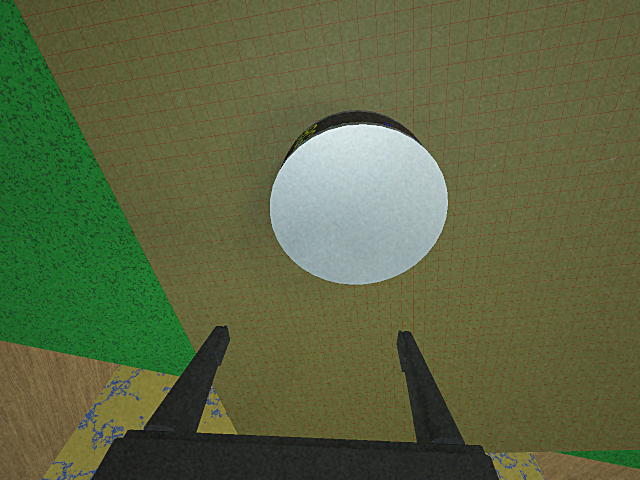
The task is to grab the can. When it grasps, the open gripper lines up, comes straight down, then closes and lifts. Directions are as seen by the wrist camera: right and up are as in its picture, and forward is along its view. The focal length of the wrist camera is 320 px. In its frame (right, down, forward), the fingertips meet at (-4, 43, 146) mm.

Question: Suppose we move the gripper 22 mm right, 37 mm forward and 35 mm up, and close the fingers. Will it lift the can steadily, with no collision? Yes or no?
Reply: No

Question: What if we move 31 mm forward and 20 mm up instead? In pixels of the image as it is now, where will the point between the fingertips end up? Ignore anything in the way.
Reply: (313, 282)

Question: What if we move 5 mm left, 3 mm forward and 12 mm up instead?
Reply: (300, 306)
